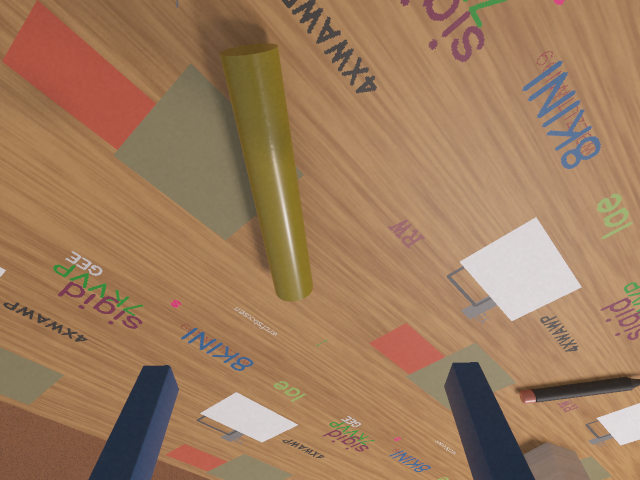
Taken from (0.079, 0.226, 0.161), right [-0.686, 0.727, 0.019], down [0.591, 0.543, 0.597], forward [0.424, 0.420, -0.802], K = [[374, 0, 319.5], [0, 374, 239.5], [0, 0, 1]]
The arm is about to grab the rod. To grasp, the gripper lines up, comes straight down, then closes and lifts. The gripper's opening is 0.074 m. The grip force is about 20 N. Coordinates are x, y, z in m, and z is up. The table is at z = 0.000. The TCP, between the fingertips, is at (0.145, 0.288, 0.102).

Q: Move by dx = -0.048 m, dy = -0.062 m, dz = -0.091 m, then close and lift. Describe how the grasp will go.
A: The fingers miss it, and close on air.
